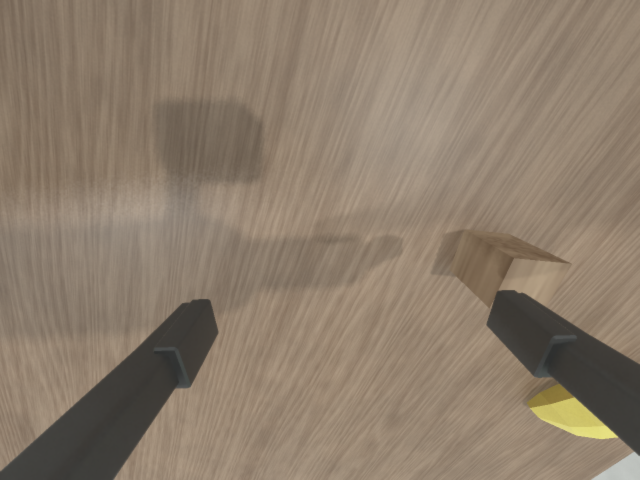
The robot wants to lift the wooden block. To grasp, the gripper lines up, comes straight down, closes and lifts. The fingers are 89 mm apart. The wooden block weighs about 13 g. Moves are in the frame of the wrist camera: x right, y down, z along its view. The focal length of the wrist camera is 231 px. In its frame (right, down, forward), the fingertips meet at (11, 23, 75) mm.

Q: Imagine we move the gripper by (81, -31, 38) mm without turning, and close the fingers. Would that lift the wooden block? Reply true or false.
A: false

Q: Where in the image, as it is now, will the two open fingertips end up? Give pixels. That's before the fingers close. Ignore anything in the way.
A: (416, 226) and (598, 221)

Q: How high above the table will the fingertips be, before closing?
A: 11 mm
